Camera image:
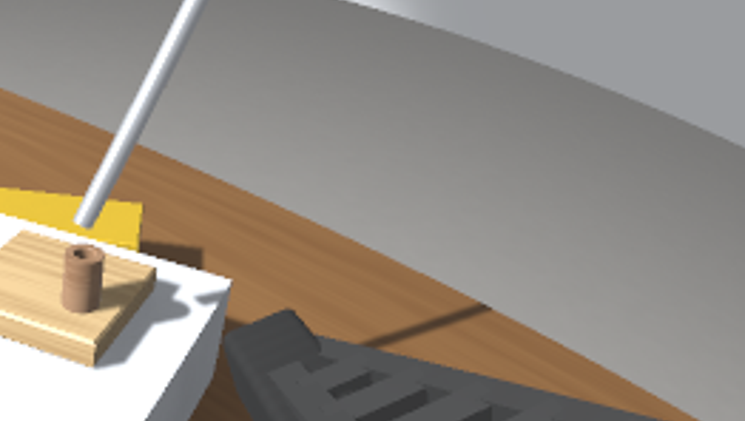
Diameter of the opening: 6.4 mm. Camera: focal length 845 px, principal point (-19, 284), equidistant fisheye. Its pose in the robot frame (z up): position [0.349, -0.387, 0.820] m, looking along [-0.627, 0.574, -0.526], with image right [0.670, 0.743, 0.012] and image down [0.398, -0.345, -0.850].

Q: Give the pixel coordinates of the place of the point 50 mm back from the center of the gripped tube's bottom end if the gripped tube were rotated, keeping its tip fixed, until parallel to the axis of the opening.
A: (94, 55)

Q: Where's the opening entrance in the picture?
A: (84, 253)

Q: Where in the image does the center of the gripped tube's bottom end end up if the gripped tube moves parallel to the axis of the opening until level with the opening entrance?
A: (80, 252)

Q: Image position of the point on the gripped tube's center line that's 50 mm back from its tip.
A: (162, 68)

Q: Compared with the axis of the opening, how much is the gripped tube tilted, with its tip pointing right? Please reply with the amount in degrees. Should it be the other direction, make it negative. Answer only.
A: -22

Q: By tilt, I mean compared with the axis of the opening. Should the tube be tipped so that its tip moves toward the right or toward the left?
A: Its tip should move toward the right.

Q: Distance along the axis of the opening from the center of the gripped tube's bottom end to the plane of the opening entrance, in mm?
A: 9.2 mm

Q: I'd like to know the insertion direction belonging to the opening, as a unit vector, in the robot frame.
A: [0.00, 0.00, -1.00]

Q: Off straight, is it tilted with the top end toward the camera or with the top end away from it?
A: Top away

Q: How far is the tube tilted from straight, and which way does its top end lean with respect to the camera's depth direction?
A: 15 degrees, top end away from the camera

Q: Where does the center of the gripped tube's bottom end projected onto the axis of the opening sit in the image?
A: (87, 225)

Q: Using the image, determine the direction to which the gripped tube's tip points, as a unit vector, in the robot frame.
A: [-0.14, -0.43, -0.89]

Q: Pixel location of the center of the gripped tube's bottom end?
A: (82, 224)

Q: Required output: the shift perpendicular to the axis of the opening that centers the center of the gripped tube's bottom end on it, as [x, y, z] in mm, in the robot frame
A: [1.4, 0.5, 0.0]

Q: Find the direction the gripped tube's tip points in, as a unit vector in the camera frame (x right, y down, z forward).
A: [-0.42, 0.85, 0.31]

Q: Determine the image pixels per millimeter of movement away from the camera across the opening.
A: 1.7

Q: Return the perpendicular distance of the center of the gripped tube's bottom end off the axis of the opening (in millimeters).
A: 1.5 mm
